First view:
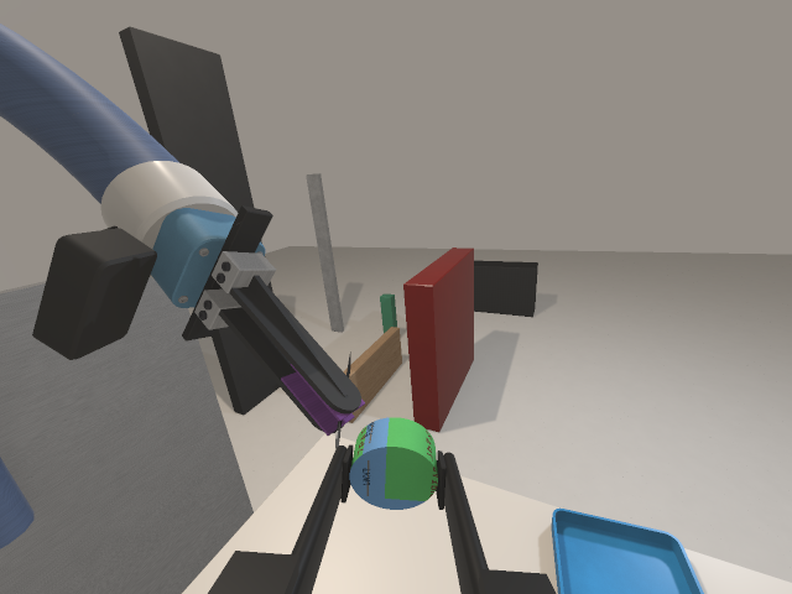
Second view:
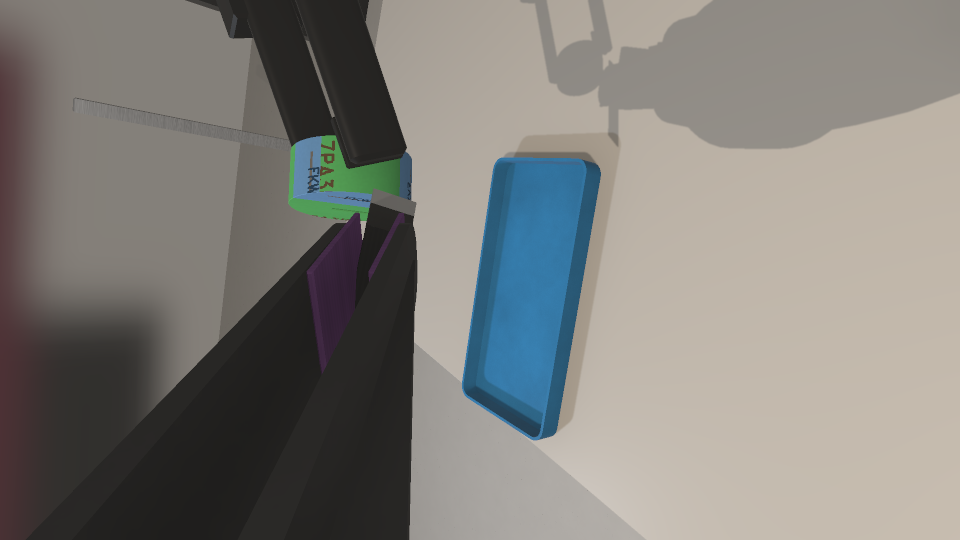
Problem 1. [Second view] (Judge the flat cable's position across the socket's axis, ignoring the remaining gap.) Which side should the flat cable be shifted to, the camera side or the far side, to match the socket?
The far side, 29.4 mm.

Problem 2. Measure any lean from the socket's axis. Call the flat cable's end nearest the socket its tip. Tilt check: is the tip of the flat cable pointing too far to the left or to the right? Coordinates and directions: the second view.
right

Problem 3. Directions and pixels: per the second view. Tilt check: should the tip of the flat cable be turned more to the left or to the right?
left

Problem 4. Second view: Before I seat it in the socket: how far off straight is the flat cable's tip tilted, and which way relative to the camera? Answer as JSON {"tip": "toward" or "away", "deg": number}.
{"tip": "away", "deg": 6}

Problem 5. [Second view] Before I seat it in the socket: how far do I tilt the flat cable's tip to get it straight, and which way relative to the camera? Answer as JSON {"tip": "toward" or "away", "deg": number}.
{"tip": "toward", "deg": 6}

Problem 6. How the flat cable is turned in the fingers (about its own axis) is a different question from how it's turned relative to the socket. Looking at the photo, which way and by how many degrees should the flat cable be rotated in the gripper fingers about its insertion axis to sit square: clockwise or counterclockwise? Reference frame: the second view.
counterclockwise, 30°

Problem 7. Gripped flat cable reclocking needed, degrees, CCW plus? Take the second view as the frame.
+30°

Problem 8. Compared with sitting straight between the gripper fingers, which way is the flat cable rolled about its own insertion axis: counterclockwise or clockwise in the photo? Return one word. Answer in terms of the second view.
clockwise

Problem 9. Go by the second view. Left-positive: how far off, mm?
-11.6 mm

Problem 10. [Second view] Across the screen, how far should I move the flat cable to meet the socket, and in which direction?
11.6 mm to the left

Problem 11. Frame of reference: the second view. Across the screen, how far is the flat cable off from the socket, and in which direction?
11.6 mm to the right
